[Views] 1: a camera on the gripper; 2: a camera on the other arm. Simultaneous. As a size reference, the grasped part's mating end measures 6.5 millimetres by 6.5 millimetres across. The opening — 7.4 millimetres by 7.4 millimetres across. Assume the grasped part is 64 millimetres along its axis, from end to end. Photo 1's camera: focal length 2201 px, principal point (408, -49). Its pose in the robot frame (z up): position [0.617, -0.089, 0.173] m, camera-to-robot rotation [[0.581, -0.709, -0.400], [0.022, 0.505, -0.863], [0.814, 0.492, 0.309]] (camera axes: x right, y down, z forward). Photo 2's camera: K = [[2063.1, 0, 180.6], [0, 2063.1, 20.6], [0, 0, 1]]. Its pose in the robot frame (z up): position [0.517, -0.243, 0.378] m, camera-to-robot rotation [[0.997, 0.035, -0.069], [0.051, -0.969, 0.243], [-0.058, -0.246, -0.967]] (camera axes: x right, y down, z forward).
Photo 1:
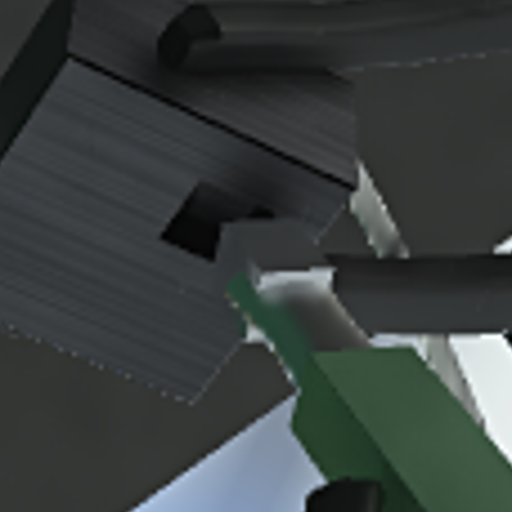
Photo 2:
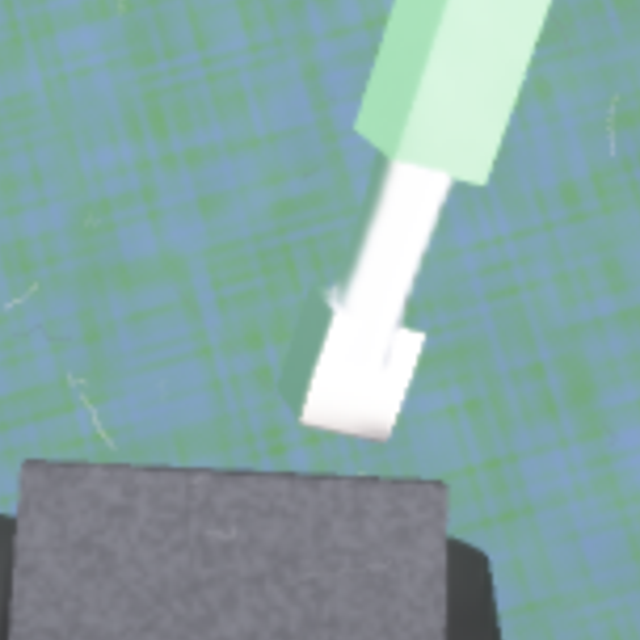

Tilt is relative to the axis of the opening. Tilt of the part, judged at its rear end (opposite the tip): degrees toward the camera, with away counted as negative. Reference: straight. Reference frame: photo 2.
19°

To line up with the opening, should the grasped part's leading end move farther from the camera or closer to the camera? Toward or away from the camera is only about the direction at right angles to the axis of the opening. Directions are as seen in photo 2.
Farther

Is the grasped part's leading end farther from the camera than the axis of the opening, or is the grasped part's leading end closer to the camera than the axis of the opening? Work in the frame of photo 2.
Closer

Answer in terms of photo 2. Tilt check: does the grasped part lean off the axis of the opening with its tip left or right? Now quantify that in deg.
16 degrees left

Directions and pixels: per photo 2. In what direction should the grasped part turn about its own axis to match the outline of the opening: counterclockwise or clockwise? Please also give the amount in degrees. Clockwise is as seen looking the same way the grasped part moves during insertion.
16 degrees clockwise
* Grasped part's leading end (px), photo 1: (249, 252)
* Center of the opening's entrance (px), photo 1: (217, 226)
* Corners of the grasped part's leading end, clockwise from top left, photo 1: (222, 220), (292, 216), (276, 282), (206, 287)
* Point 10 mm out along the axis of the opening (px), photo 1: (213, 303)
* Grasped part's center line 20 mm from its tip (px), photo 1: (354, 390)
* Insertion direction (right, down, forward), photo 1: [-0.04, -0.52, 0.85]
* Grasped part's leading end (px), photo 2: (329, 417)
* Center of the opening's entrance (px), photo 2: (300, 473)
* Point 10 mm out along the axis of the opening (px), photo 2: (305, 330)
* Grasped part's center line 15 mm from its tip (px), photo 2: (397, 216)
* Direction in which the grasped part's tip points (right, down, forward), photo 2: [-0.30, 0.94, 0.13]
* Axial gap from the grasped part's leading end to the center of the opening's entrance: 4 mm
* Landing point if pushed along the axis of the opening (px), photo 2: (327, 474)
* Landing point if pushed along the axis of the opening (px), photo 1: (250, 222)
